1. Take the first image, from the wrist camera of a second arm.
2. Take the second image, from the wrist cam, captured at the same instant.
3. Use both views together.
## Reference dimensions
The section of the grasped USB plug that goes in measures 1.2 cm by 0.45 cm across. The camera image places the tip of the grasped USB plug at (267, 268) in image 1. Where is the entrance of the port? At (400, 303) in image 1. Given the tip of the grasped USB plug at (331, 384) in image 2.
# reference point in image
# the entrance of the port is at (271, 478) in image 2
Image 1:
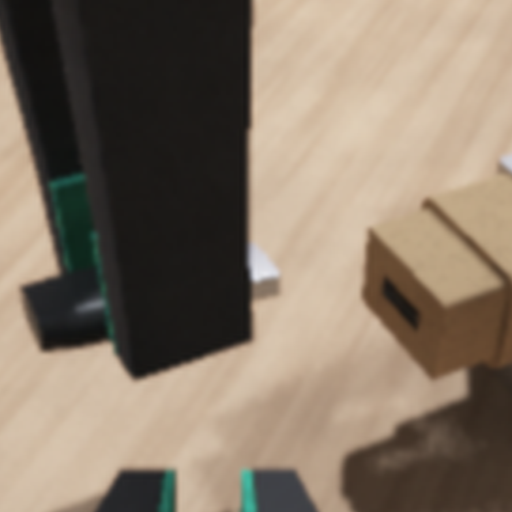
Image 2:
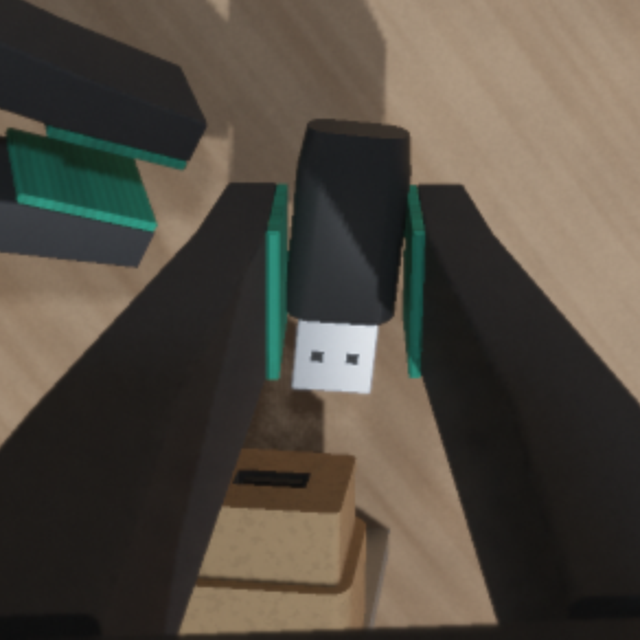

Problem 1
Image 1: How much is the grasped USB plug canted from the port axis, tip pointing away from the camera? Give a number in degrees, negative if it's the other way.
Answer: -2
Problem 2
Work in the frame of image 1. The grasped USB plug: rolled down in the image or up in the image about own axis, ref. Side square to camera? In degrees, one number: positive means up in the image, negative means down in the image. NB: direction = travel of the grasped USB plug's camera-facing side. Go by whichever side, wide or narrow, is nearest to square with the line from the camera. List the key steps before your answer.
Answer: Across its tip, its midline runs from (267, 257) to (268, 280)
Square to the camera, that would run from (265, 255) to (270, 281)
So it's rolled about 31° down in the image
Answer: -31
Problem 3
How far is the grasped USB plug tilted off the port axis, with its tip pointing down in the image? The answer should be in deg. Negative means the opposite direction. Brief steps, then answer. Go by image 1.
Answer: Tip at (267, 268)
30 mm back along its center line: (98, 304)
If it were straight, that would be at (105, 320)
The difference has a component of 17.4 px up in the image
At about 6.19 px/mm, that's 17.4 / 6.19 = 2.8 mm
Its tail end leans asin(2.8 / 30) = 5° that way, so its tip points down in the image
Answer: 5
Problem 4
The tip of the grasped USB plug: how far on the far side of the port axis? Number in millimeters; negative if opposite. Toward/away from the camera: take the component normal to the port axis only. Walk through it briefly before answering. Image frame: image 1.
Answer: Image 1: tip at (267, 268), port at (400, 303)
Image 2: tip at (331, 384), port at (271, 478)
Let g be the gap along the axis, d the offset away from image 1's camera, and s the offset downward in image 1
s ≈ -13.1 mm
In image 1 it looks 19.9 mm out along the axis: 0.89 g + 0.46 d + 0.02 s = 19.9
In image 2 it looks 9.0 mm across the axis (right is positive): 0.85 d - 0.52 s = 9.0
Solving: g = 21.3 mm, d = 2.6 mm
Answer: 2.6
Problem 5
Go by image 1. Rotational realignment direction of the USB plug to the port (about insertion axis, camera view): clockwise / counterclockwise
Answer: clockwise
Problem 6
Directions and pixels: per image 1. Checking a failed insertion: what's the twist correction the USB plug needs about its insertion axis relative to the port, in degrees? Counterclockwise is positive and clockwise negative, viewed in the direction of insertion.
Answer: -9°
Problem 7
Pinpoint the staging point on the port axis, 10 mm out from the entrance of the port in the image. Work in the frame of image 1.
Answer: (352, 320)
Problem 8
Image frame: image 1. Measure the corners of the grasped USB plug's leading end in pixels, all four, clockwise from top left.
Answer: (254, 241), (281, 273), (281, 296), (255, 264)
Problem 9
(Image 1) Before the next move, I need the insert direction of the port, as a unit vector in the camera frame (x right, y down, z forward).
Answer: [0.87, -0.32, 0.38]
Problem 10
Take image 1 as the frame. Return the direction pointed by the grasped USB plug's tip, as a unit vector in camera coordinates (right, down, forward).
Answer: [0.91, -0.23, 0.35]
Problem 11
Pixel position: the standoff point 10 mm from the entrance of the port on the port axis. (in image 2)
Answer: (271, 422)
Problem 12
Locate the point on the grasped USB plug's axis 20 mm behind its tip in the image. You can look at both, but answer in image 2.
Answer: (344, 264)
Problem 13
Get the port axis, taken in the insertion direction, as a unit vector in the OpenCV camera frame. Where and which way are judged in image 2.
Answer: [-0.04, 0.97, 0.22]
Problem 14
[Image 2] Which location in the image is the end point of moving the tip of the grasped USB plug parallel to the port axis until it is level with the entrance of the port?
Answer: (329, 508)
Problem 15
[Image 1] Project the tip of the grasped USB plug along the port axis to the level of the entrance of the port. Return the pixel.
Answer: (372, 235)
